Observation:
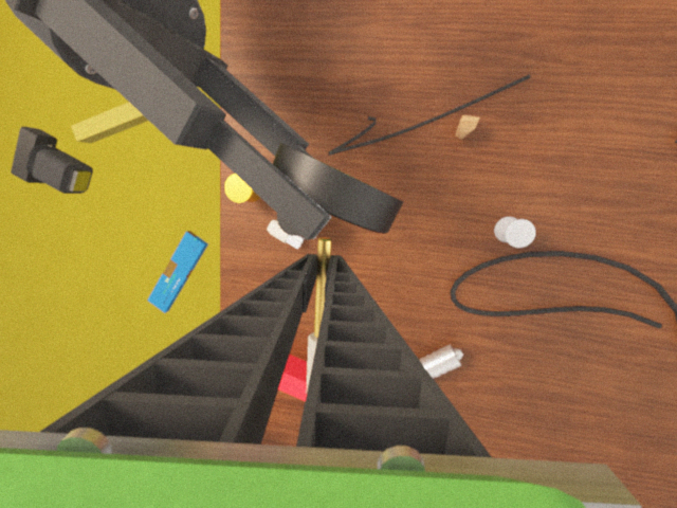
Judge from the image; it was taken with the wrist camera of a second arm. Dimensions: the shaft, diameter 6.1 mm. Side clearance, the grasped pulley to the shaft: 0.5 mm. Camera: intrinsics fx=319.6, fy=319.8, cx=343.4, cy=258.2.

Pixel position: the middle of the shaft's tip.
(325, 238)

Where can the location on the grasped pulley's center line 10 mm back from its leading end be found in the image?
(339, 183)

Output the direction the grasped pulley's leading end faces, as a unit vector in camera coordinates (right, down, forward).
[-0.42, 0.88, 0.24]

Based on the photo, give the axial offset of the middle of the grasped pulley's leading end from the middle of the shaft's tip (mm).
14.9 mm

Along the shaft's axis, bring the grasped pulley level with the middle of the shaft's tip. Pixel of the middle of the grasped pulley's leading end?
(327, 239)

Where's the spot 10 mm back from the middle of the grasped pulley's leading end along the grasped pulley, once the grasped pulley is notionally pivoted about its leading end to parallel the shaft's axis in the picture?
(330, 181)

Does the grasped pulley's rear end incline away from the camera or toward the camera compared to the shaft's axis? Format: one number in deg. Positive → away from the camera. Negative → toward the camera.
-1.9

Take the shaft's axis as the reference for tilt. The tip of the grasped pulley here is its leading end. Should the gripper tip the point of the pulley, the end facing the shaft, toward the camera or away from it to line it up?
Toward the camera

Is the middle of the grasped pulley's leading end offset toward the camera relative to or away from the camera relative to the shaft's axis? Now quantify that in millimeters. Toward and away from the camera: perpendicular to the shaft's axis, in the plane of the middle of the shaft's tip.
Can't tell exactly from this view: somewhere between 4.0 mm toward and 8.0 mm away. I'd look again from closer, or from another side.

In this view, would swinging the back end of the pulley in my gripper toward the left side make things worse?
No

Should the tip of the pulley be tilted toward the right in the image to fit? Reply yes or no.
yes
